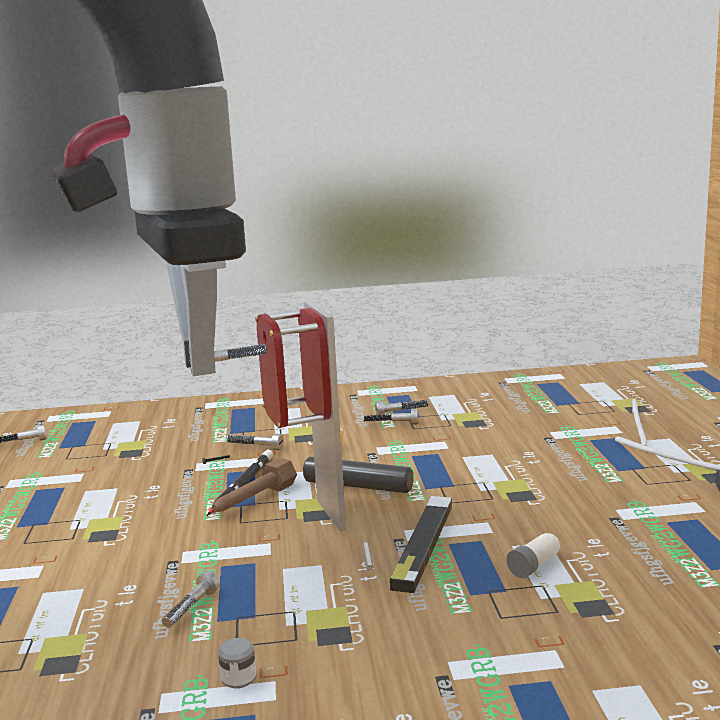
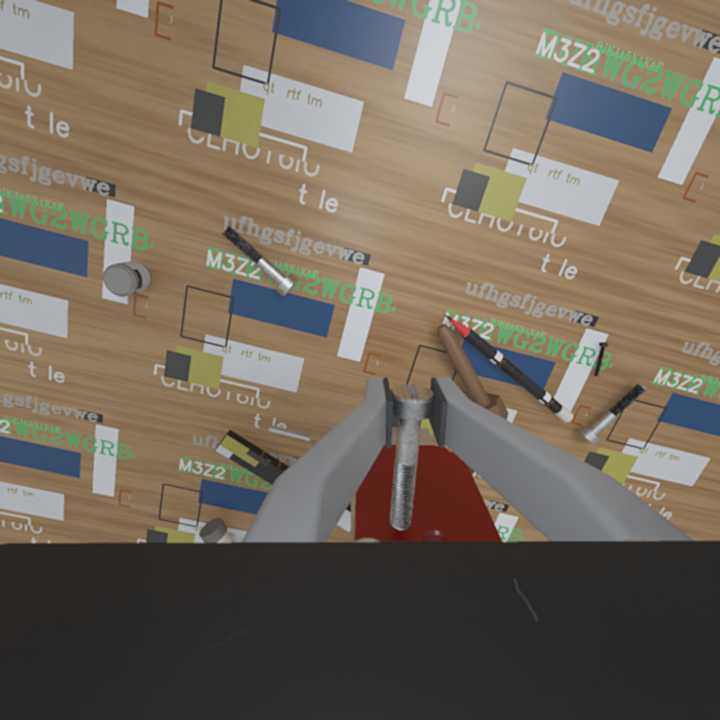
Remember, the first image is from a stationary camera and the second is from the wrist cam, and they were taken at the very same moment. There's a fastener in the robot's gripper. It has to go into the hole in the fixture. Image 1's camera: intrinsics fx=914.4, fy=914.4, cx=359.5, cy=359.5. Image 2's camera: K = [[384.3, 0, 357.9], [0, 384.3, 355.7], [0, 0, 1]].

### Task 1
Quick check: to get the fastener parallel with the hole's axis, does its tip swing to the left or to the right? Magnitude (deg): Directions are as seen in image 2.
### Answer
right, 1°
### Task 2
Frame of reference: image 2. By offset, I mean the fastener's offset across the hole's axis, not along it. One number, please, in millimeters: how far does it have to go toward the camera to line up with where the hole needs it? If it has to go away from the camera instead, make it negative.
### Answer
+2.4 mm
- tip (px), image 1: (265, 349)
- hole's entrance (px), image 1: (264, 337)
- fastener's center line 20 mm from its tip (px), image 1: (237, 353)
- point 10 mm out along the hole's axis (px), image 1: (251, 339)
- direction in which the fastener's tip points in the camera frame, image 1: [0.95, -0.15, 0.29]
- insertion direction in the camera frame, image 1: [0.94, -0.15, 0.31]
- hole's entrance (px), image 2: (436, 540)
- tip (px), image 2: (400, 522)
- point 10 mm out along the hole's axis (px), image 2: (438, 518)
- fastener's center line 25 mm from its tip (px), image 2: (405, 465)
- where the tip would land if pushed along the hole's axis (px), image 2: (399, 529)
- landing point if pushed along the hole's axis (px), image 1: (269, 348)
